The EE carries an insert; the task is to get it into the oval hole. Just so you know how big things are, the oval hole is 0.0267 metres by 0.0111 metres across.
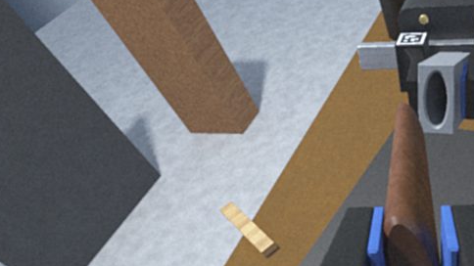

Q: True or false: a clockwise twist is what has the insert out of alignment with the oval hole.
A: False
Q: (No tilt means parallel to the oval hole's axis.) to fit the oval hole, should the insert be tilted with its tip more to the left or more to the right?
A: right
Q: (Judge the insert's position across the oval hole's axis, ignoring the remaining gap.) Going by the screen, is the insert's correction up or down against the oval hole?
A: The correction is up on the screen.
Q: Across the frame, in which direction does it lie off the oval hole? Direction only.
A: left
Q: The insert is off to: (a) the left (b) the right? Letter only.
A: a
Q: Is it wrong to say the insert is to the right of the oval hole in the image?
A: Yes
